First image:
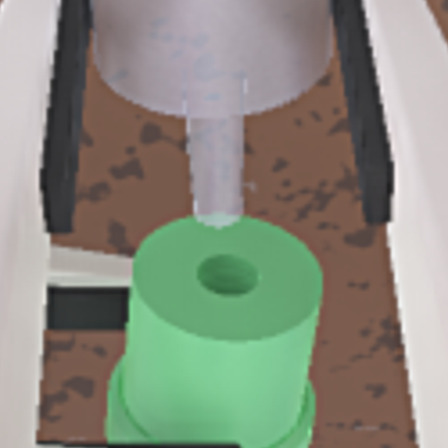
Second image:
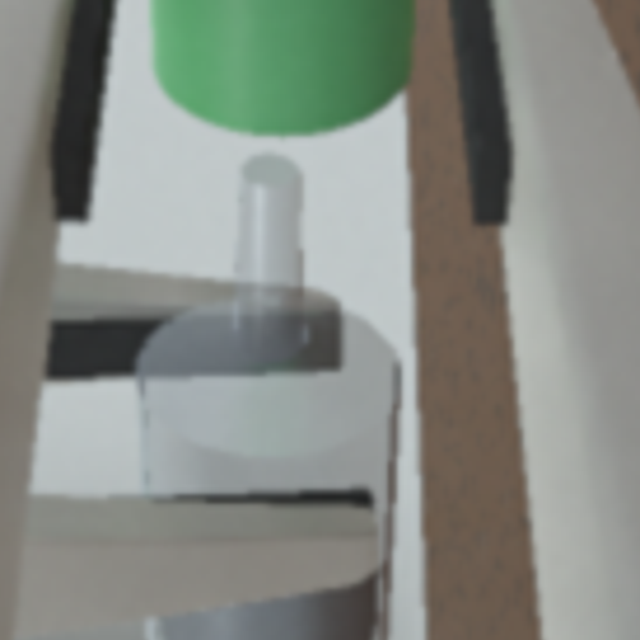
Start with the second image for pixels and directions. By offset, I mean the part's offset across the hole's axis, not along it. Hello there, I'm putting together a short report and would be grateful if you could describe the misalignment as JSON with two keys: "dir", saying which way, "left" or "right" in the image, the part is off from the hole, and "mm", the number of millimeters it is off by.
{"dir": "left", "mm": 0.9}
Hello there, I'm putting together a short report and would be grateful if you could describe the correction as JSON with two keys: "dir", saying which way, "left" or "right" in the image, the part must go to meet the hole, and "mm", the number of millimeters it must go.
{"dir": "right", "mm": 0.9}
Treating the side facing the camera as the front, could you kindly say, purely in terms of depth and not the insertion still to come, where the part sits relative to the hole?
In front of it
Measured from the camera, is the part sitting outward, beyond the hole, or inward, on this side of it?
Inward
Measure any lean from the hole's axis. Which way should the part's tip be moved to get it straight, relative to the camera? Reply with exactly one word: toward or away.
toward
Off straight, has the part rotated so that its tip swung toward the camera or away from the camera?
Away from the camera
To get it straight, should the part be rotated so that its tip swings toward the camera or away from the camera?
Toward the camera
